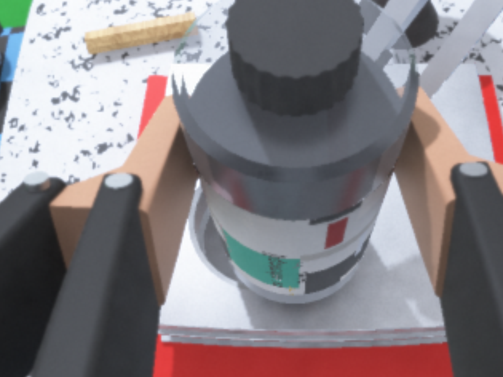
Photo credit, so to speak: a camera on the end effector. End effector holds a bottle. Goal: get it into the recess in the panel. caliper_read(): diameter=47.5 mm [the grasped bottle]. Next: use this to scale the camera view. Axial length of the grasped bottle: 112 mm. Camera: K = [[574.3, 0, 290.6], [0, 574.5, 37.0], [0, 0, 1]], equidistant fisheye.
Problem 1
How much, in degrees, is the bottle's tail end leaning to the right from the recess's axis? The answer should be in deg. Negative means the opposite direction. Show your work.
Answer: Bottom at (294, 237)
50 mm back along its center line: (294, 175)
If it were straight, that would be at (291, 175)
The difference has a component of 3.0 px to the right
At about 3.85 px/mm, that's 3.0 / 3.85 = 0.8 mm
Its tail end leans asin(0.8 / 50) = 1° that way, so its bottom points to the left
Final answer: 1
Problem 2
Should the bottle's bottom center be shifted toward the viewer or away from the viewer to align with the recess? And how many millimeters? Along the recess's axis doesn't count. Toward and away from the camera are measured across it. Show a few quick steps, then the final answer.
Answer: Bottom at (294, 237), recess at (264, 217)
Gap along the axis ≈ 6.7 mm
Pushed straight in, it lands at (295, 243)
Its miss has a component of 29.5 px toward the viewer
Scale that way ≈ 2.64 px/mm
Offset = 29.5 / 2.64 = 11.2 mm
Final answer: away, 11.2 mm
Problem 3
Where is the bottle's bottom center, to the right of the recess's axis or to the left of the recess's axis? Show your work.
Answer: Bottom at (294, 237), recess at (264, 217)
Gap along the axis ≈ 6.7 mm
Pushed straight in, it lands at (295, 243)
Its miss has a component of 26.8 px to the right
Scale that way ≈ 2.85 px/mm
Offset = 26.8 / 2.85 = 9.4 mm
Final answer: right
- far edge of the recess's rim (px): (258, 153)
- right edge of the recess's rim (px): (336, 208)
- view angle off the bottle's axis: 19°
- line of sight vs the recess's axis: 21°
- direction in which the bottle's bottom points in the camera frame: [0.01, 0.63, 0.78]
